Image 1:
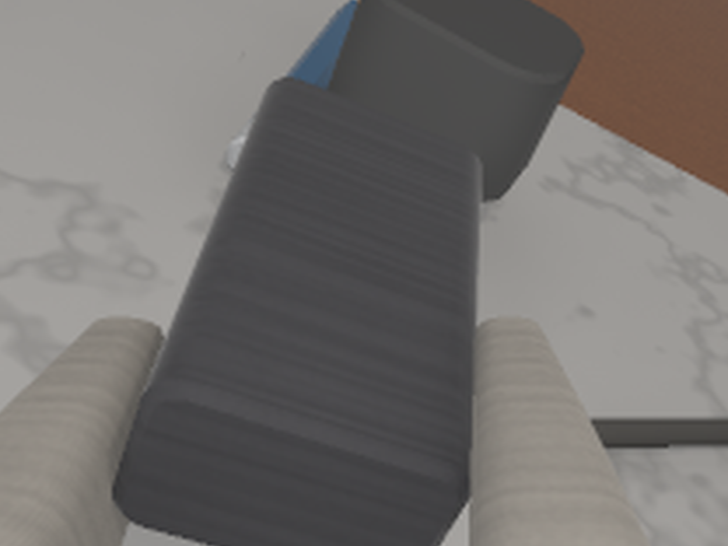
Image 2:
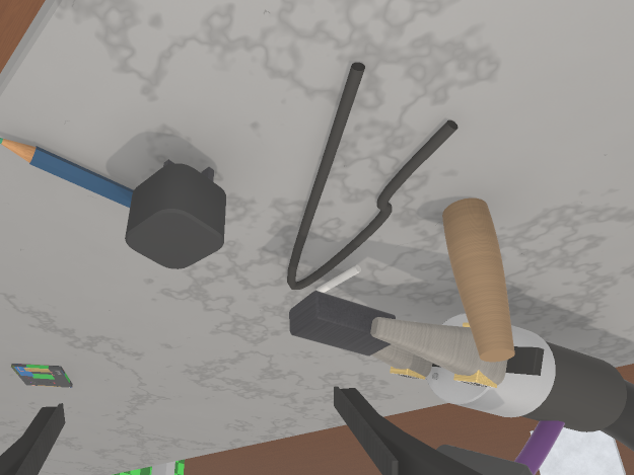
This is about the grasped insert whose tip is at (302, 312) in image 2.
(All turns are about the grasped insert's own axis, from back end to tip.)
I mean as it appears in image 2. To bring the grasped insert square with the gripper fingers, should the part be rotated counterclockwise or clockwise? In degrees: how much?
clockwise, 24 degrees
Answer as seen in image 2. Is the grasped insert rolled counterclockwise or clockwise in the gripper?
counterclockwise
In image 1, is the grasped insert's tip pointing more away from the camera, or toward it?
away
